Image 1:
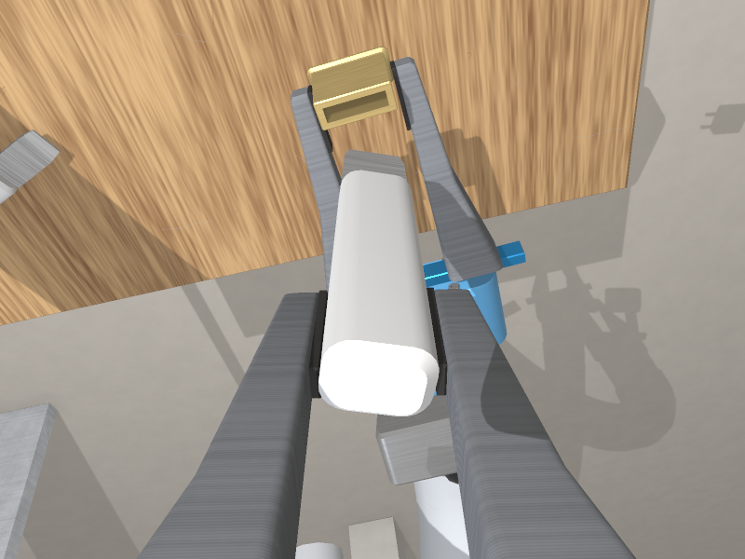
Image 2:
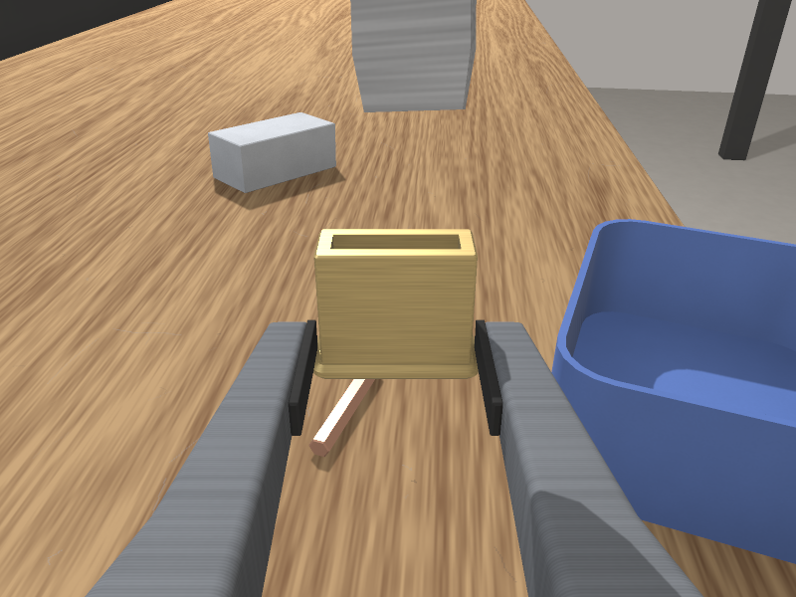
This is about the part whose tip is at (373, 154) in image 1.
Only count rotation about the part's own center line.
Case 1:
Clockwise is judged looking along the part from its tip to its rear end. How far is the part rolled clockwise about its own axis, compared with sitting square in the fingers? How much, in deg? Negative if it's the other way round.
-10
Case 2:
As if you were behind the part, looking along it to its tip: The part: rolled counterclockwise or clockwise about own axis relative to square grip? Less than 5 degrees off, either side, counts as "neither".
Clockwise
